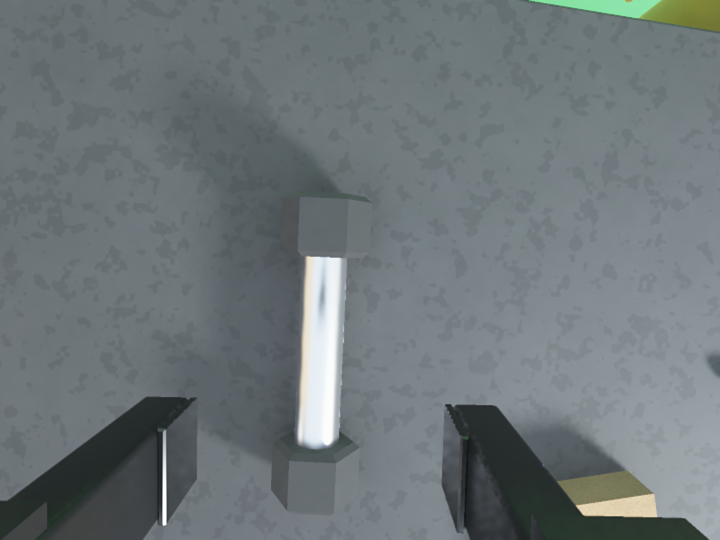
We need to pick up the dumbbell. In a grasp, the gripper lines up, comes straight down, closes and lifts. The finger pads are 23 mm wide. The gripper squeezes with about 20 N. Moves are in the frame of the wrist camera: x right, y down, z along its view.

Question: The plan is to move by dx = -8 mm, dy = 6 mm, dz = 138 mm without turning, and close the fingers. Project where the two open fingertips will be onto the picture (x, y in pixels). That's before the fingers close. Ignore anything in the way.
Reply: [262, 365] and [386, 368]

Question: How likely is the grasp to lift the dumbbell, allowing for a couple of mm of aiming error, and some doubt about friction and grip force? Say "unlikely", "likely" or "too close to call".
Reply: likely

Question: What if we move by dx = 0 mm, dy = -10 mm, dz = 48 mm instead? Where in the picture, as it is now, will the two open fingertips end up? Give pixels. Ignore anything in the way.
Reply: [238, 369] and [421, 373]

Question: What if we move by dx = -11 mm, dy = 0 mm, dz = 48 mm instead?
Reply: [207, 394] and [391, 399]
